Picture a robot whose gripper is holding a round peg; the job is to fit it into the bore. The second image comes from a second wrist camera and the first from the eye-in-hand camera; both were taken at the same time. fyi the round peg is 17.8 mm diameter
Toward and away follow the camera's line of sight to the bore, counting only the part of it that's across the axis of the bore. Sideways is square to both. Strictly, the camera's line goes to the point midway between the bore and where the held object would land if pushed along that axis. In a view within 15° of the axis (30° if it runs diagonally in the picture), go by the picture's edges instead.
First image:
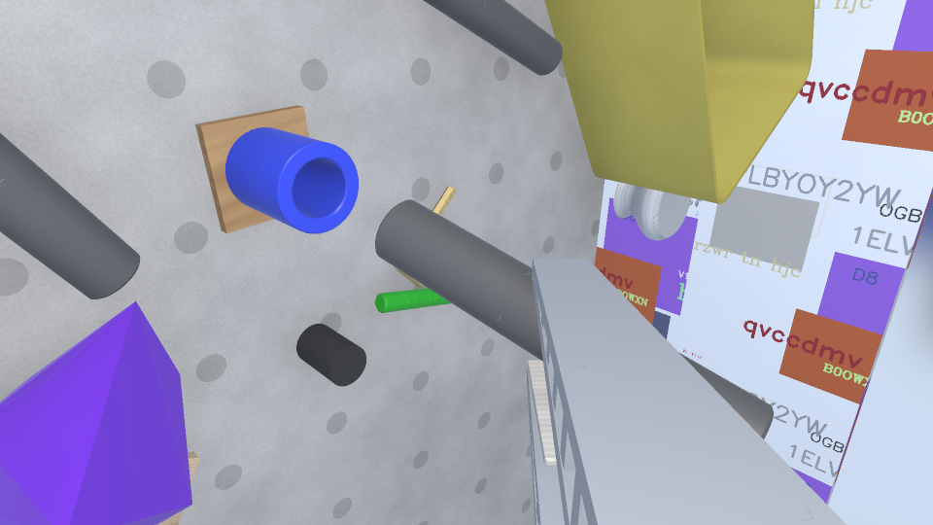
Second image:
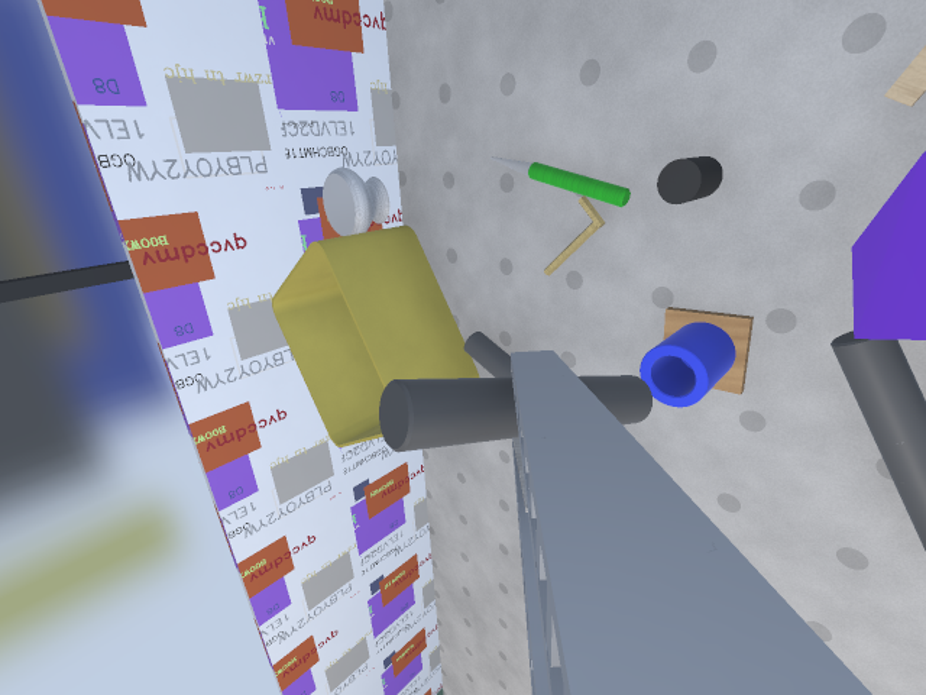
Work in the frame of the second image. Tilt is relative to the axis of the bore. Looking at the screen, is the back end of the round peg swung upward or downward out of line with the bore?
upward
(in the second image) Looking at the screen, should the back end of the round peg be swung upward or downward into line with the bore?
downward
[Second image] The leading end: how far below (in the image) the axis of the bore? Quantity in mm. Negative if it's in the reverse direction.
-3
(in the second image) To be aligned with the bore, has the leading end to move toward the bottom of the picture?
yes
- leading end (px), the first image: (395, 228)
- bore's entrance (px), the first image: (320, 189)
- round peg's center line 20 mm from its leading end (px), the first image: (454, 264)
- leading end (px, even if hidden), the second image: (631, 399)
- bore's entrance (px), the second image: (671, 376)
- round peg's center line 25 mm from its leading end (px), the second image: (587, 402)
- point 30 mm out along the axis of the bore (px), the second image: (639, 404)
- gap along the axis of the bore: 34 mm
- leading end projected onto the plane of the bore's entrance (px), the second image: (670, 367)
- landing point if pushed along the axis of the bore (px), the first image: (325, 201)
